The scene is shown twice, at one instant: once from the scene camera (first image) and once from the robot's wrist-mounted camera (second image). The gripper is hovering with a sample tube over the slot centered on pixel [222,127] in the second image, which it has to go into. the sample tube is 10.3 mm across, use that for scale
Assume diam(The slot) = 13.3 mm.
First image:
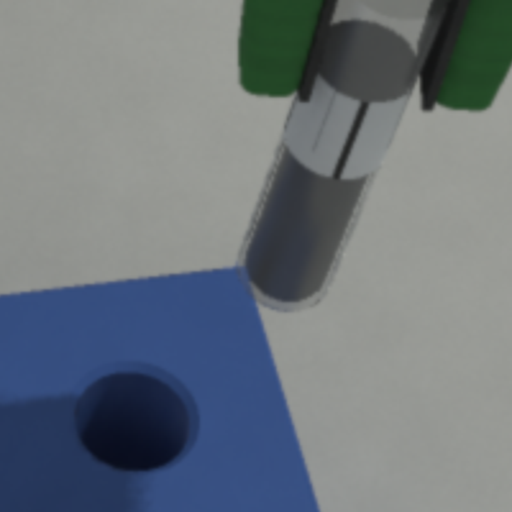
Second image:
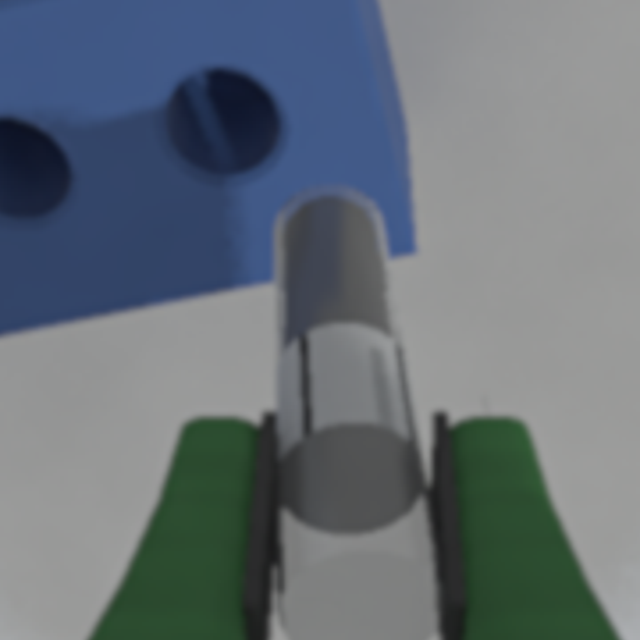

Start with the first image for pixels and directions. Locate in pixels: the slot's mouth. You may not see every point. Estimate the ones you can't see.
[133, 416]
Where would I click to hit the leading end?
[281, 276]
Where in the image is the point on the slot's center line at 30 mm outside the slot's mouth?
[166, 270]
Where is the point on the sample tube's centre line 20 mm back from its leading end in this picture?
[326, 161]
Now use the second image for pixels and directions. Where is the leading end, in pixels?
[328, 229]
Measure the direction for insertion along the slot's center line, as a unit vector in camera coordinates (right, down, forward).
[0.00, -0.62, 0.79]
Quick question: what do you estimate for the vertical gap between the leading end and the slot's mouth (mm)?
27
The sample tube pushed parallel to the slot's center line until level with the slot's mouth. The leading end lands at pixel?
[333, 107]
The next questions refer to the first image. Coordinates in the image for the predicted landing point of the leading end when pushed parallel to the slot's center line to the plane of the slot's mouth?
[243, 406]
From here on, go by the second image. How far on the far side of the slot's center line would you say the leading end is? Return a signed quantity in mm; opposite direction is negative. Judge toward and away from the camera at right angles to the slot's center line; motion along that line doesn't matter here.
-4
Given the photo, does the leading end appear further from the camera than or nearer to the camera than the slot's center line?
nearer
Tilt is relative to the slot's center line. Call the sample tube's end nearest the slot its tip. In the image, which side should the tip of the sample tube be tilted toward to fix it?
Right
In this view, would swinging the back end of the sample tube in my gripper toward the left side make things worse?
No
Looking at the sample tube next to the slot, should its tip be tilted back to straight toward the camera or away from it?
Its tip should be tilted back toward the camera.
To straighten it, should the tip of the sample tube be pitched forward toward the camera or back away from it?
The tip should be pitched forward toward the camera.
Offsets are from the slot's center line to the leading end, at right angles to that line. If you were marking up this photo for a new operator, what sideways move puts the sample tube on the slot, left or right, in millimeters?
Left, 12 mm
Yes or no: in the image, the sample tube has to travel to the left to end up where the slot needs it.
Yes
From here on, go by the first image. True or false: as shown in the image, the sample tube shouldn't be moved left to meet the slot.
False
